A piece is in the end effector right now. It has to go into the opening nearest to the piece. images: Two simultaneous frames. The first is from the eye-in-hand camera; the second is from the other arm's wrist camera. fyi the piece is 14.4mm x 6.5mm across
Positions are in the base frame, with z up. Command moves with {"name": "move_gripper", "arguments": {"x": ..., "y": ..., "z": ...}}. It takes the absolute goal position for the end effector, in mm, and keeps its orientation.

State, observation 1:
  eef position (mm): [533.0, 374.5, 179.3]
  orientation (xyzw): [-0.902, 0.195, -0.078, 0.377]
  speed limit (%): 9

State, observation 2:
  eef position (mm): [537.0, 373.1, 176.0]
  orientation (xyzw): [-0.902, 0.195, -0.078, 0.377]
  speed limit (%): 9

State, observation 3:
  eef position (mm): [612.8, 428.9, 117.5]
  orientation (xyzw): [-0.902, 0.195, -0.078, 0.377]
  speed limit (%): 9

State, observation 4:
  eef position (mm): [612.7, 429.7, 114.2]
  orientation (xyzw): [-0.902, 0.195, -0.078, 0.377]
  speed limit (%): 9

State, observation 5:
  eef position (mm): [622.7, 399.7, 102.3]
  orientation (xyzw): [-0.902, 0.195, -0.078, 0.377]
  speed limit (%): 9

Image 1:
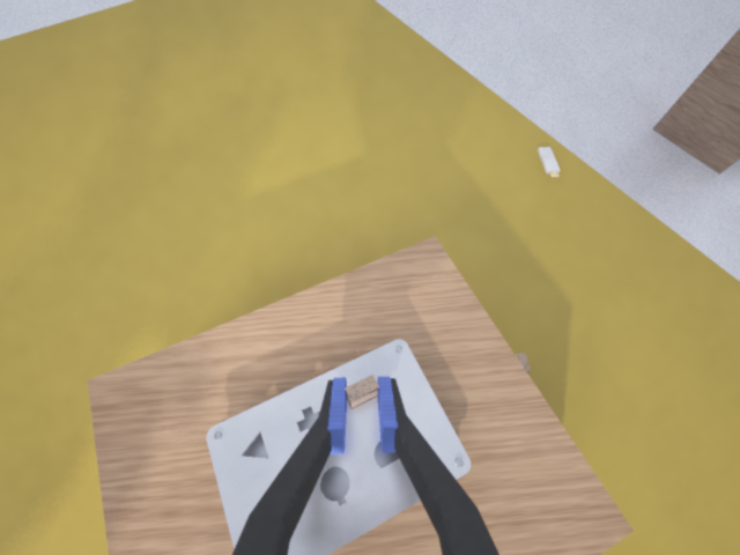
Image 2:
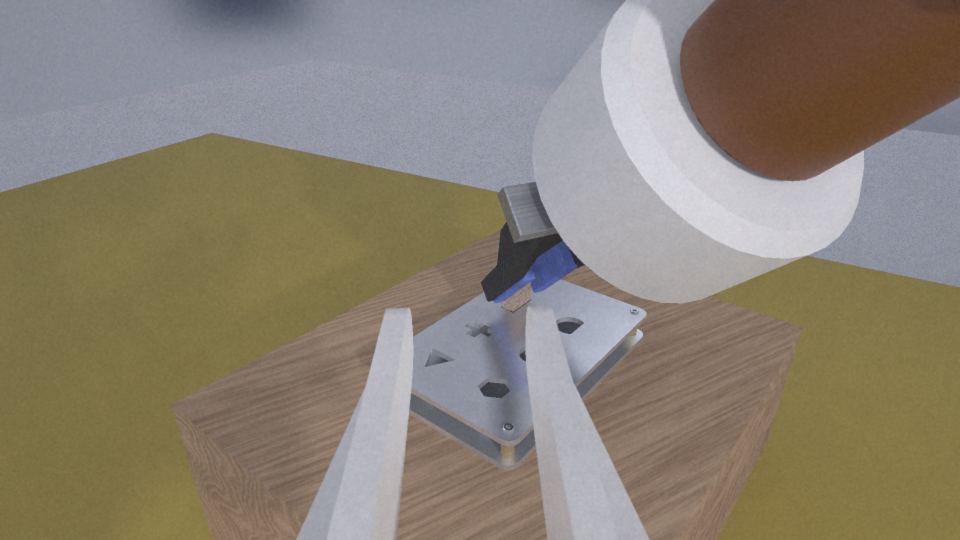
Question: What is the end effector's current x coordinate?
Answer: 622.7

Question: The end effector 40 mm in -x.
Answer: {"name": "move_gripper", "arguments": {"x": 582.7, "y": 399.7, "z": 102.3}}

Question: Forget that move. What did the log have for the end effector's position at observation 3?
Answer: [612.8, 428.9, 117.5]

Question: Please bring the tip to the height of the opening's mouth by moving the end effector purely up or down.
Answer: {"name": "move_gripper", "arguments": {"x": 622.7, "y": 399.7, "z": 102.1}}
